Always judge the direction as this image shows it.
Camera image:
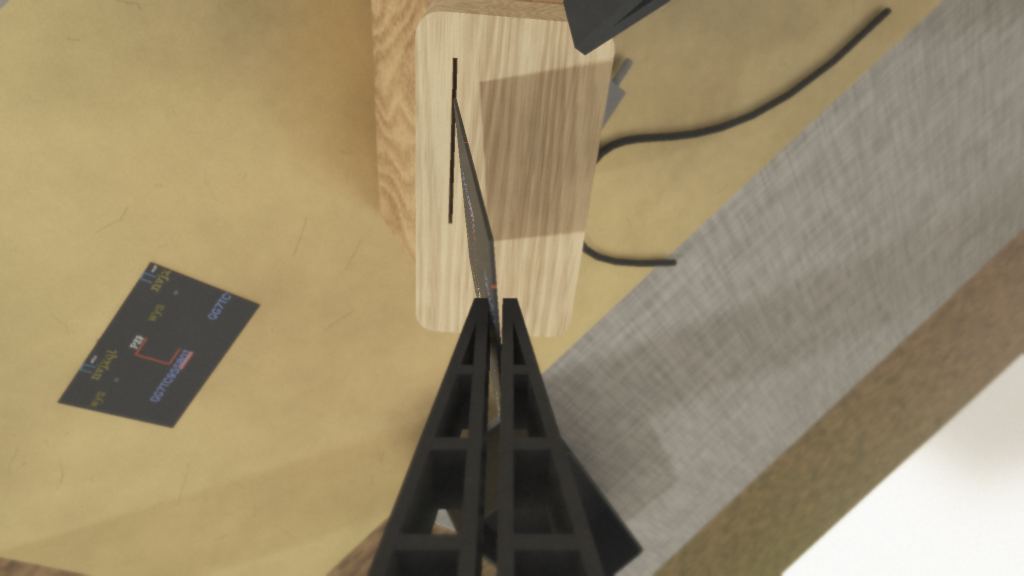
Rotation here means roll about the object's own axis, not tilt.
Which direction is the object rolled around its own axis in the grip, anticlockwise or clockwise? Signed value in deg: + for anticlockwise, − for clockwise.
3

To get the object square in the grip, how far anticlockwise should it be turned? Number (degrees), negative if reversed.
-3
